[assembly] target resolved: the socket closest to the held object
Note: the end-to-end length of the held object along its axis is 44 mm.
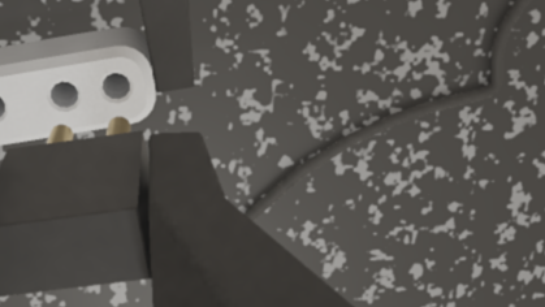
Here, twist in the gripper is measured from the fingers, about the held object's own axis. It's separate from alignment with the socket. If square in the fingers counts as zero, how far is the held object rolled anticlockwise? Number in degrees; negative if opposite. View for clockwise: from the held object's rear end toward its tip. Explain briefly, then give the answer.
Across its tip, its midline runs from (51, 136) to (130, 125)
Square in the fingers, that would run from (50, 131) to (130, 129)
So it's rolled about 7° anticlockwise
Answer: 7
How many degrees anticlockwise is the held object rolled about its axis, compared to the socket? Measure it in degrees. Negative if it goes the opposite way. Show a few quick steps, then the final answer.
Across its tip, its midline runs from (51, 136) to (130, 125)
Matched to the socket, that would run from (51, 136) to (130, 124)
So it's rolled about 1° clockwise
Answer: -1
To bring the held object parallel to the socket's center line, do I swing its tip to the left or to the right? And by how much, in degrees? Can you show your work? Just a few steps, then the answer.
Tip at (90, 130)
30 mm back along its center line: (73, 207)
If it were straight, that would be at (77, 200)
The difference has a component of 2.9 px to the left
At about 5.97 px/mm, that's 2.9 / 5.97 = 0.5 mm
Its rear end leans asin(0.5 / 30) = 1° that way, so its tip points to the right
Answer: 1° left
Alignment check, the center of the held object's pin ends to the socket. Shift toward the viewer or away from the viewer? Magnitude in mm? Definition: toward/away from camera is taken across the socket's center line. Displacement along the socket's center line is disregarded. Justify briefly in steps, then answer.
Tip at (90, 130), socket at (90, 91)
Gap along the axis ≈ 18.4 mm
Pushed straight in, it lands at (96, 98)
Its miss has a component of 6.2 px away from the viewer
Scale that way ≈ 4.12 px/mm
Offset = 6.2 / 4.12 = 1.5 mm
Answer: 1.5 mm toward
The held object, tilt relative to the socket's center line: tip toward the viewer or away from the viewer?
toward
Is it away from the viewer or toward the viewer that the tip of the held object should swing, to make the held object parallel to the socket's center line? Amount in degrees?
3° away
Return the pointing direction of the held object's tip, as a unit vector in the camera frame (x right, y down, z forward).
[0.02, -0.38, 0.93]
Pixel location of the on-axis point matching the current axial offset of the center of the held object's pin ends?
(83, 122)
